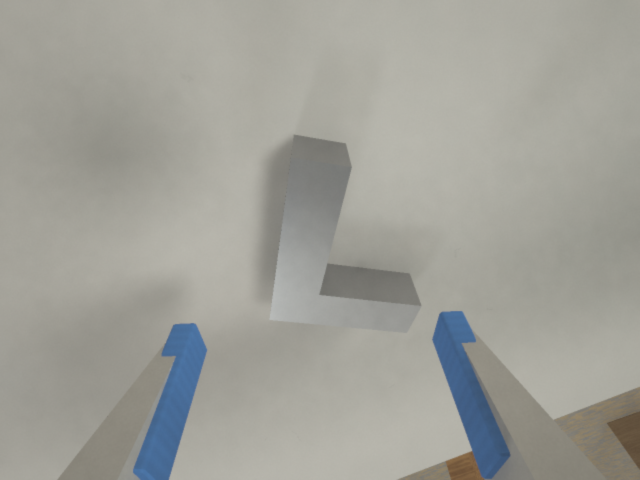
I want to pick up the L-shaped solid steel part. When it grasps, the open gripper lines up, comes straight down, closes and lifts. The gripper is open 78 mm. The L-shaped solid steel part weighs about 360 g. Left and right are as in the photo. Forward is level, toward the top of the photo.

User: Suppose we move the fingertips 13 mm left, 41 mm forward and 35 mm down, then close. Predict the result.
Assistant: It's held firmly, and lifts cleanly.

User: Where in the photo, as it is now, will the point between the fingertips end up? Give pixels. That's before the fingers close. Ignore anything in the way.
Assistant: (277, 174)

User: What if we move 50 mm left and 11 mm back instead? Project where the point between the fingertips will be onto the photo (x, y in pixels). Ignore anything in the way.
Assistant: (177, 353)

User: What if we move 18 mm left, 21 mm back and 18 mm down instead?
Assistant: (275, 329)

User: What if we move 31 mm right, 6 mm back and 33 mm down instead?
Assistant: (388, 275)

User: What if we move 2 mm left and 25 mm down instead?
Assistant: (313, 278)

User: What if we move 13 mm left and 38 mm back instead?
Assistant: (286, 391)

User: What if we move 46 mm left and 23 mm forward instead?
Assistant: (159, 284)

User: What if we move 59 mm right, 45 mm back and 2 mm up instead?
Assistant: (458, 398)
